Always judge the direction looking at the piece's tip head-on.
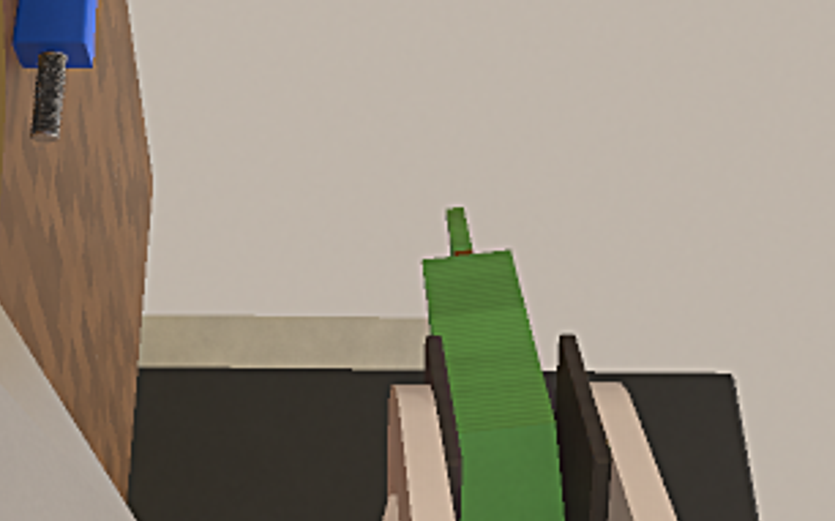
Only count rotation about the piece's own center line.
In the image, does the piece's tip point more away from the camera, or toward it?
away

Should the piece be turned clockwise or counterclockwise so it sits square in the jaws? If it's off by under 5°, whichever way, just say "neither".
counterclockwise
